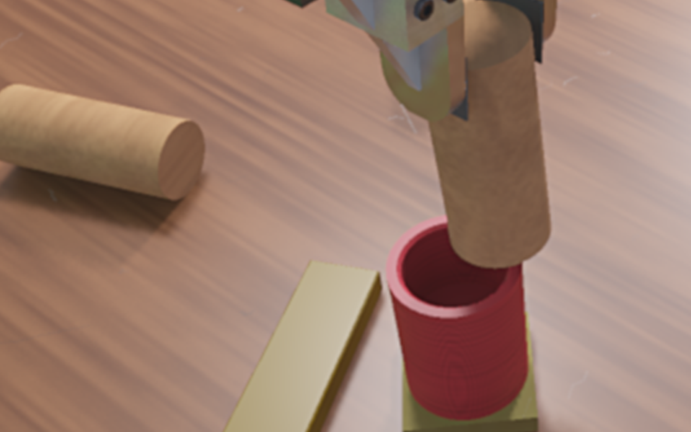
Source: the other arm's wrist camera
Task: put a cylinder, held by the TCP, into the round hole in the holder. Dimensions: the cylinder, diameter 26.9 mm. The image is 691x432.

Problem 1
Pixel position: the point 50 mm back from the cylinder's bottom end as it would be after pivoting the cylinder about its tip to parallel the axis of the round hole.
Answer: (489, 86)
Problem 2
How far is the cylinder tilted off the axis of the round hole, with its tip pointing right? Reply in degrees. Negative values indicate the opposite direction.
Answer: 3
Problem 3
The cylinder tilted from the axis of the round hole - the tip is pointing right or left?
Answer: right
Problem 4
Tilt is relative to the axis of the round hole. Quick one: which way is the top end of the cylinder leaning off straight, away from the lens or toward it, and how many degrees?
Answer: Away from the lens, 3°
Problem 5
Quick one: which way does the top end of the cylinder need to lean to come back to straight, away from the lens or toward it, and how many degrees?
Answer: Toward the lens, 3°
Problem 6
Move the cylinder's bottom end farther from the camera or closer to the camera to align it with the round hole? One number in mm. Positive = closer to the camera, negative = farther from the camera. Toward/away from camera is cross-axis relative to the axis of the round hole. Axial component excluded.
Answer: 7.3
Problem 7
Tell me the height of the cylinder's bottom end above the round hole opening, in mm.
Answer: 2.8 mm
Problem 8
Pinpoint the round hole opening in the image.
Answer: (454, 263)
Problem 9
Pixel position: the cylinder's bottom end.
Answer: (501, 230)
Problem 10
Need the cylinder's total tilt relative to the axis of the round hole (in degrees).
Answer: 4°
